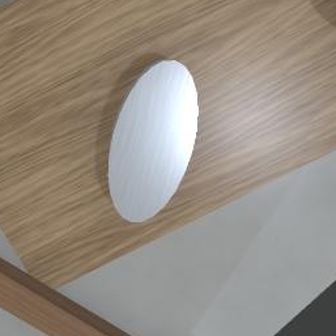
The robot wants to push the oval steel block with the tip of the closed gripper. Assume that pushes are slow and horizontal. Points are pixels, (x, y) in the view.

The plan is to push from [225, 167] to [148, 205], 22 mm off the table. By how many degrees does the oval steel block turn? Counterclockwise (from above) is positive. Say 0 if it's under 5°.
-16
